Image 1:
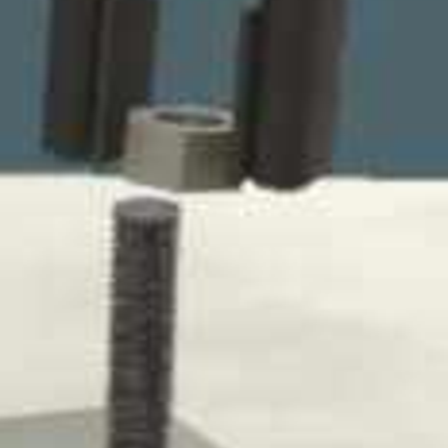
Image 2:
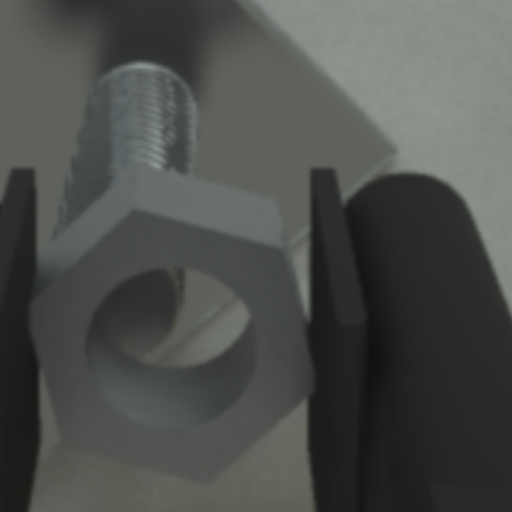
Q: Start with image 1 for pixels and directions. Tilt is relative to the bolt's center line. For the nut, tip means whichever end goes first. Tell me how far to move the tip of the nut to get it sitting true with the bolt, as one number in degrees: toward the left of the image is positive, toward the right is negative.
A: -2°
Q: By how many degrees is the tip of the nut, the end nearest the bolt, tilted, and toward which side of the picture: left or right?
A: 2° to the left
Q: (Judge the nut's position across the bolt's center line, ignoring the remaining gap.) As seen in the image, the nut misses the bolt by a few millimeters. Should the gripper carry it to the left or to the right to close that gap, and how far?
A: To the left, 6 mm
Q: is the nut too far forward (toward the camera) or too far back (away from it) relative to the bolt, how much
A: too far back, 1 mm
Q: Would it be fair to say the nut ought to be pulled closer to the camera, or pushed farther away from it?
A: pulled
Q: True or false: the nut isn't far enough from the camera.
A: False
